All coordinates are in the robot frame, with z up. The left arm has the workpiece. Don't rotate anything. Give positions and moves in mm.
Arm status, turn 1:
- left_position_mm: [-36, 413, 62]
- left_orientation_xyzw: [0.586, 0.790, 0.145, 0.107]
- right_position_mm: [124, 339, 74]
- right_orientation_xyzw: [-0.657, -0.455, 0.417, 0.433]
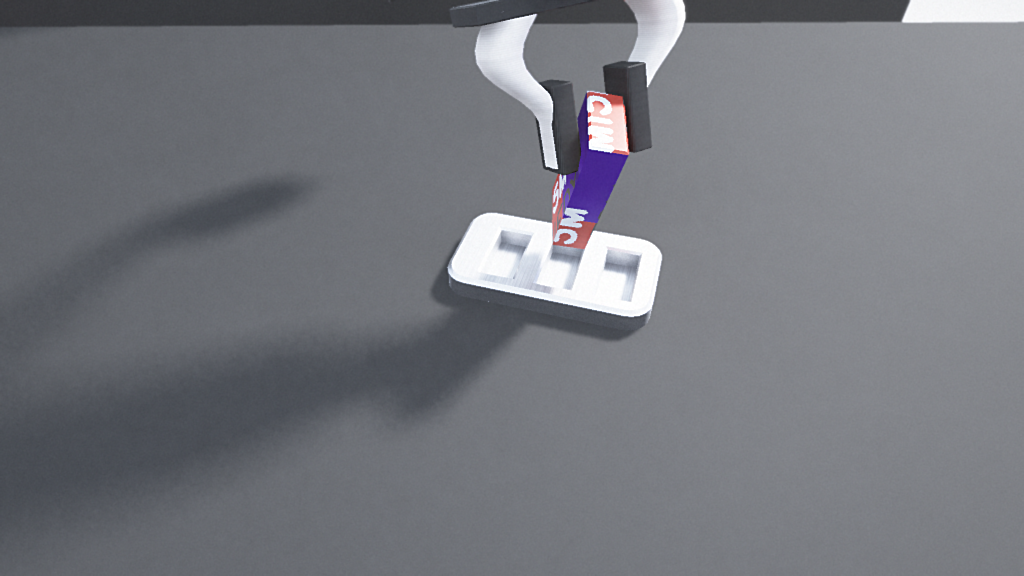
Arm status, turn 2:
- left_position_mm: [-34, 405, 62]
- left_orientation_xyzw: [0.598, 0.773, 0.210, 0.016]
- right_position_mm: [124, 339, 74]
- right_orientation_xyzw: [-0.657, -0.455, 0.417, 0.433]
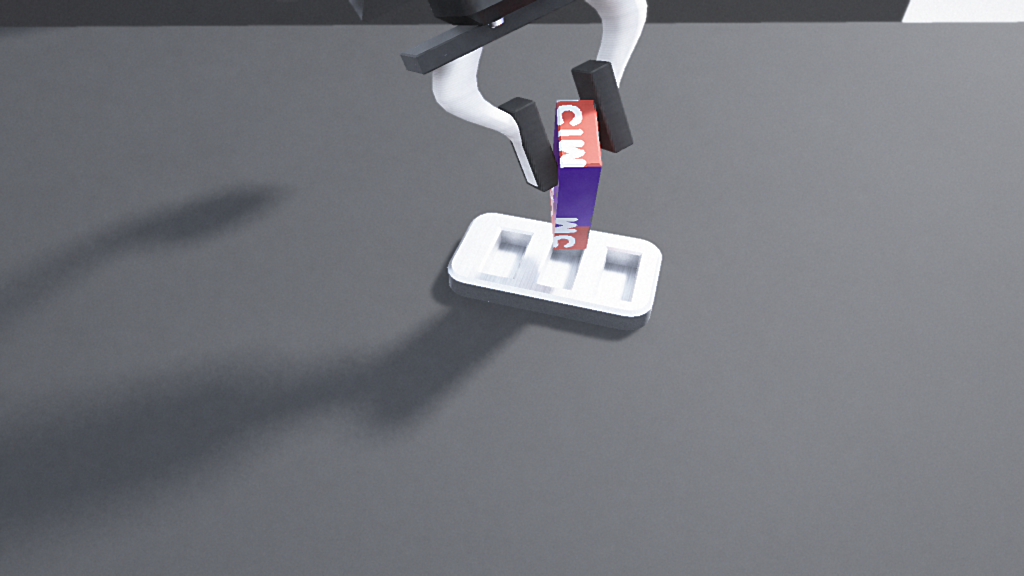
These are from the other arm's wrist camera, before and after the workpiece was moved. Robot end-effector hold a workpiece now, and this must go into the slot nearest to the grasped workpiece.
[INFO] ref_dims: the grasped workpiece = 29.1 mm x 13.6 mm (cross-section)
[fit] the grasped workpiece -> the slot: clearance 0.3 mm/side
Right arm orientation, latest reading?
[-0.657, -0.455, 0.417, 0.433]
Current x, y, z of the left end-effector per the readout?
[-34, 405, 62]
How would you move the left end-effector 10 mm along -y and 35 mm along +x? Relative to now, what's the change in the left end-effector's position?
[35, -10, 0]
